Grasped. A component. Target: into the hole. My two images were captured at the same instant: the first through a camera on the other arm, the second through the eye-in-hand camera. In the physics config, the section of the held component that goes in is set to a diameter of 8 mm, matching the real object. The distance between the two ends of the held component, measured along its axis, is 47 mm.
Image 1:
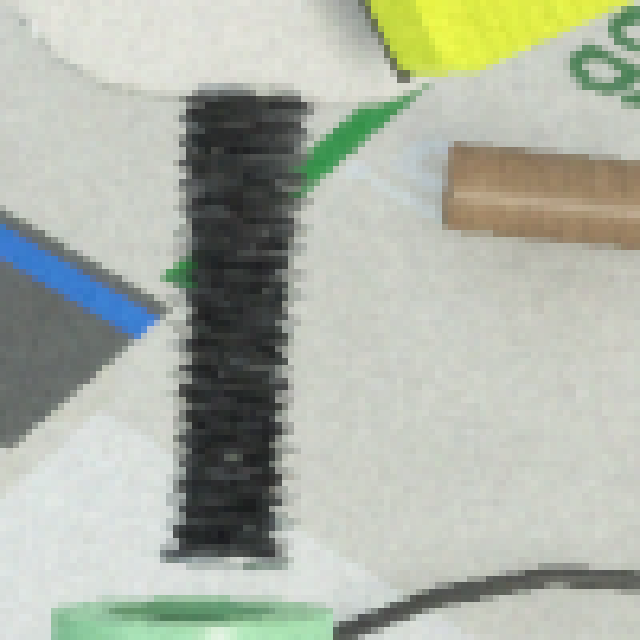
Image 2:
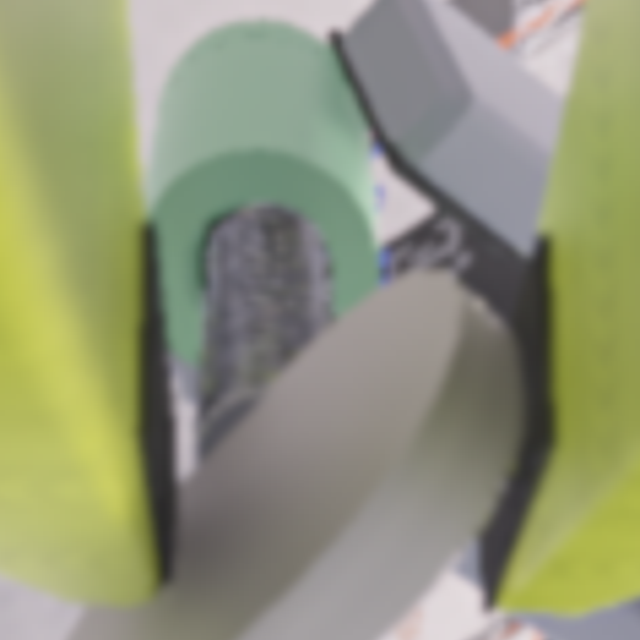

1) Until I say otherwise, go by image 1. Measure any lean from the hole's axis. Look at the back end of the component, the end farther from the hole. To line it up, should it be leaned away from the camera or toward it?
Toward it

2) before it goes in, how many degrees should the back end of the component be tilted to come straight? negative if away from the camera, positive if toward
+2°

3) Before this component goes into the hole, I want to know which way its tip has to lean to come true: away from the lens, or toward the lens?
Away from the lens

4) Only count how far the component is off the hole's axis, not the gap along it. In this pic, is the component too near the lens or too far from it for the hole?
Too far

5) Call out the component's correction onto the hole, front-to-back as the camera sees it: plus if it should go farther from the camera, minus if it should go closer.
-0.7 mm

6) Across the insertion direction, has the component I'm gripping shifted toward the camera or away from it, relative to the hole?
It has shifted away from the camera.

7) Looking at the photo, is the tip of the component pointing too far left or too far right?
It's pointing too far left.

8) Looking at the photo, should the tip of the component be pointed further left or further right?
It should be pointed further right.

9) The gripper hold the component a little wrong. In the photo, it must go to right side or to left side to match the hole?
Left side
